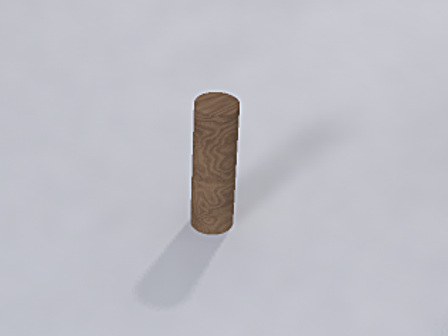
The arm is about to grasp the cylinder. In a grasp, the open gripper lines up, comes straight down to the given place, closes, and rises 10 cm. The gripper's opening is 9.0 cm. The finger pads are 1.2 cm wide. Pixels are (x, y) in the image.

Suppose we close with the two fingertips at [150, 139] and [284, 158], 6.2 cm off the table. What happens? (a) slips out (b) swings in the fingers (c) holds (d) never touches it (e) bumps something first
c
